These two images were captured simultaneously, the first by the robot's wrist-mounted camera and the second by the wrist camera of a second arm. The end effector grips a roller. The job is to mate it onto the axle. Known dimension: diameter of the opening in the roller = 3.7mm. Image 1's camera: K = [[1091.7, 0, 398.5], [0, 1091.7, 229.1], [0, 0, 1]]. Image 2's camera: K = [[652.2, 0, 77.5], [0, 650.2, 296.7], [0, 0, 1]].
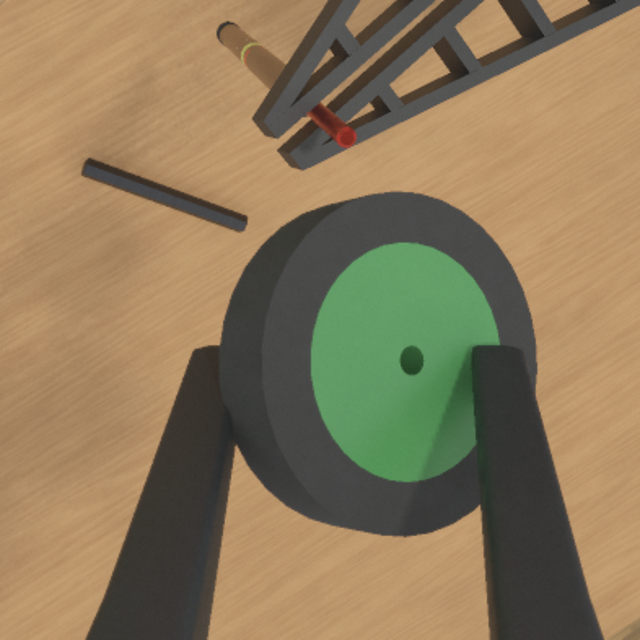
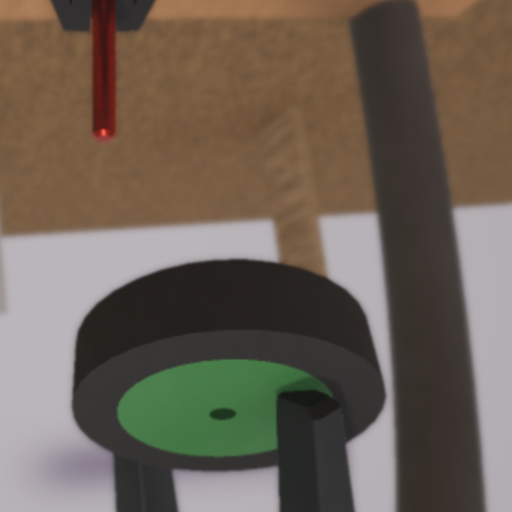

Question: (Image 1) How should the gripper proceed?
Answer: Swing the roller's rear end 22.0° to the left and 19.4° toward the bottom of the picture, pivoting on its leading end. Move the roller 4.3 mm to the right and 24.4 mm toward the top of the picture. Then guide it straight on.
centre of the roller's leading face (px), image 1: (360, 361)
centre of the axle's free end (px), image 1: (347, 138)
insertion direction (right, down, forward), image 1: [-0.27, -0.27, 0.92]
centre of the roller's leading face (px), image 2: (216, 345)
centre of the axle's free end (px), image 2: (104, 138)
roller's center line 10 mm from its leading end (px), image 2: (222, 406)
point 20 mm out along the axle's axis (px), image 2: (105, 296)
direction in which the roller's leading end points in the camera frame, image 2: [0.05, -0.80, 0.60]
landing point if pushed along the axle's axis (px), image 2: (212, 180)
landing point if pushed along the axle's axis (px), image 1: (321, 297)

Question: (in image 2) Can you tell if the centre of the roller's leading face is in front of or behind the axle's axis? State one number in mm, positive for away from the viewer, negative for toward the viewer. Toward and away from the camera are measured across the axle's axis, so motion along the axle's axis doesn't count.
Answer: 20.0
